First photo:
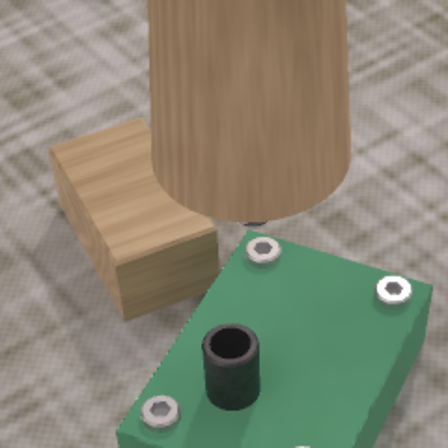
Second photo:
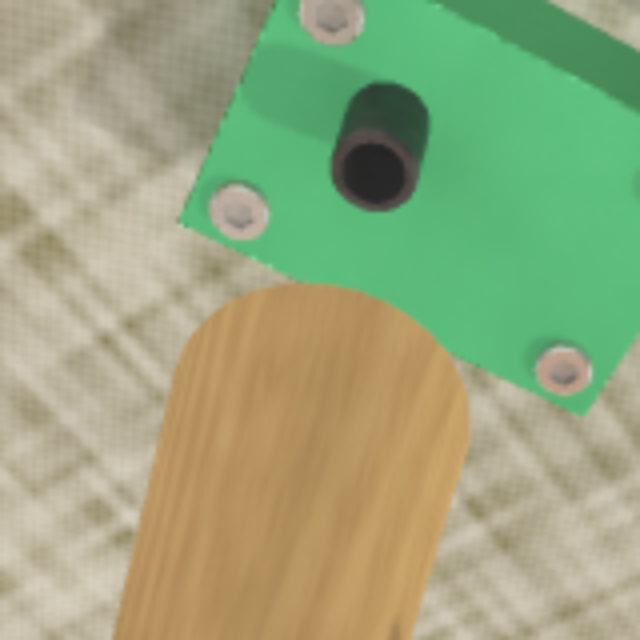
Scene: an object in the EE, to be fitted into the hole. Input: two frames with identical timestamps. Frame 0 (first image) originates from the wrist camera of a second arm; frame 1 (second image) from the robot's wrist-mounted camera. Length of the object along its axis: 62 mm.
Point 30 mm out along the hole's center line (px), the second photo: [329, 332]
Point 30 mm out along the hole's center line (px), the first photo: [221, 194]
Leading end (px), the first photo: [253, 215]
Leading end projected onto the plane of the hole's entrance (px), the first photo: [256, 341]
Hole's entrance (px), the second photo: [373, 173]
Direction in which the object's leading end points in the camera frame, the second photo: [0.06, -0.65, 0.76]
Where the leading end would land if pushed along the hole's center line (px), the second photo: [376, 211]
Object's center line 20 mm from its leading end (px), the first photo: [249, 89]
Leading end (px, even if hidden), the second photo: [339, 349]
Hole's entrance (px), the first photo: [230, 343]
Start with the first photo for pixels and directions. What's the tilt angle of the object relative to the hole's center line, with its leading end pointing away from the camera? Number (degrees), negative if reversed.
0
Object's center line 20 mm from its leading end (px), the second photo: [304, 481]
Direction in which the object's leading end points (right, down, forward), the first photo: [0.04, 0.58, 0.82]
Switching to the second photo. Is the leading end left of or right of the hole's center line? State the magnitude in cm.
0.1 cm right
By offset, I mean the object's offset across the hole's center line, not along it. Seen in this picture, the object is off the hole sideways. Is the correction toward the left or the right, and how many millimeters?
Toward the left, 1 mm
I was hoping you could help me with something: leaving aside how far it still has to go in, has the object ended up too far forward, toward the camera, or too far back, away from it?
back
